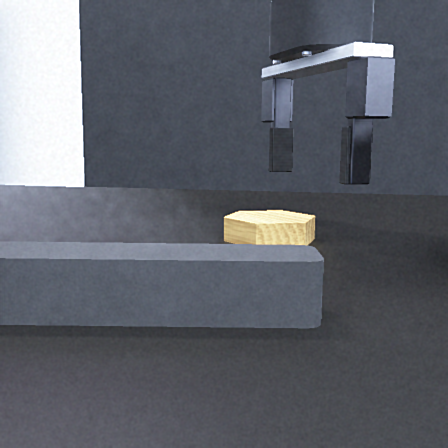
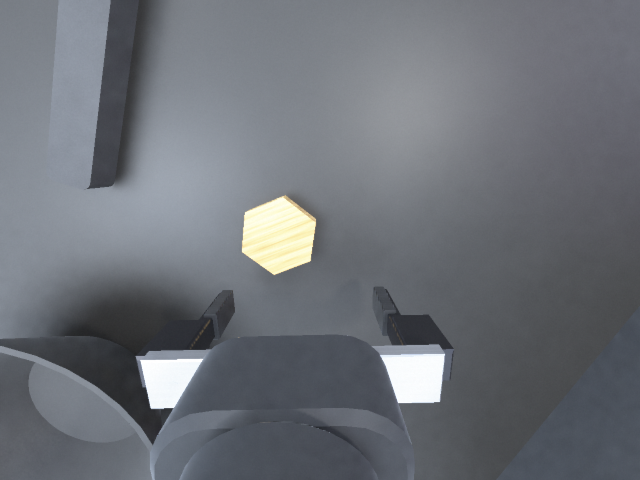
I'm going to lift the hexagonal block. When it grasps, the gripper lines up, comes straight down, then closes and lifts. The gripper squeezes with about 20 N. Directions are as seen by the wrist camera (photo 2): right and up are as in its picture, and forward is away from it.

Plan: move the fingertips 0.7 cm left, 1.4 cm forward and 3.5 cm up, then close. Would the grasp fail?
No.

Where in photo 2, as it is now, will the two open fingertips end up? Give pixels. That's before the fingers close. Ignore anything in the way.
(230, 237) and (357, 234)

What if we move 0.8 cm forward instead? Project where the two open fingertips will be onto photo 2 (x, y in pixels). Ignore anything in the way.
(239, 297) and (370, 294)

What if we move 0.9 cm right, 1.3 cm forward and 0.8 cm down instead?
(255, 309) and (383, 306)

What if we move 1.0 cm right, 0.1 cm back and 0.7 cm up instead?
(251, 288) and (390, 285)

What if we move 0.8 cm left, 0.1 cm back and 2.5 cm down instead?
(219, 346) and (358, 343)

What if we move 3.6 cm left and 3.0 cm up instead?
(168, 245) and (306, 242)
